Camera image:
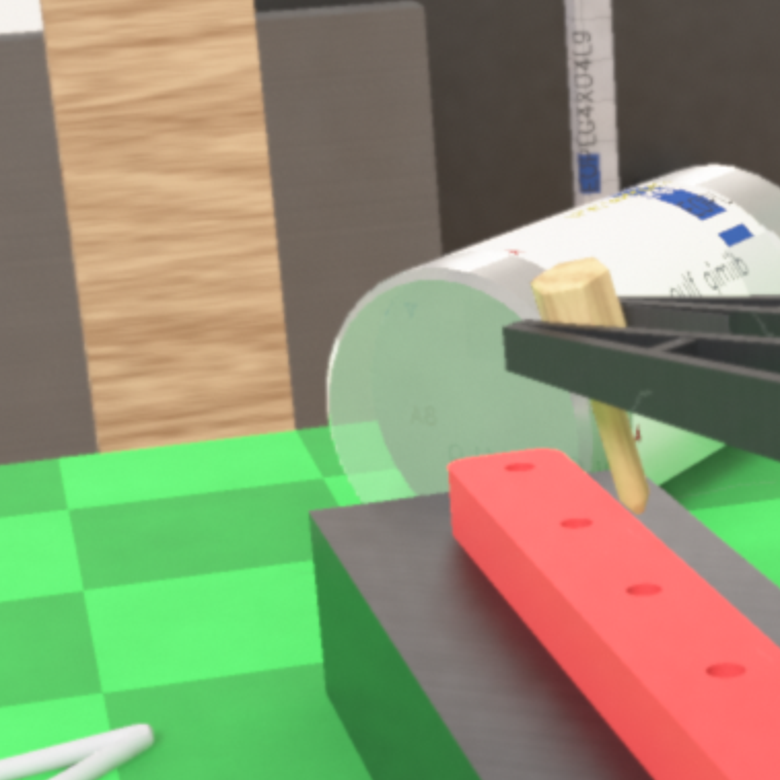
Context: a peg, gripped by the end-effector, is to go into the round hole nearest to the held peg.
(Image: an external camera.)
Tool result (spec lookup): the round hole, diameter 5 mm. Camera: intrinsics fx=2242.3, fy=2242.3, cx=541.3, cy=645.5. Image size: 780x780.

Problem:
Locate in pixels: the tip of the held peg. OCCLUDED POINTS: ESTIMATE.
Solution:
[639, 511]
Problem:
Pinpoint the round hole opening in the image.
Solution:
[644, 589]
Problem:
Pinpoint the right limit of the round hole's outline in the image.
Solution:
[662, 589]
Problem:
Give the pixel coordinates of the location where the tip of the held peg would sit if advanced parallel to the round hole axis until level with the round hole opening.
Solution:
[642, 591]
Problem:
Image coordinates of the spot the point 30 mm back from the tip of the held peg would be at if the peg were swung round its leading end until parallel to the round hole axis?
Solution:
[630, 291]
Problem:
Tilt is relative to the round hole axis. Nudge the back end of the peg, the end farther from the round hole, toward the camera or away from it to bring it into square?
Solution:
Away from it
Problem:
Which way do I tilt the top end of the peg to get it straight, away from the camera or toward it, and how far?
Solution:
Away from the camera, 9 degrees
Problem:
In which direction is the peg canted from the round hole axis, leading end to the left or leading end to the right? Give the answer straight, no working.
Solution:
Right
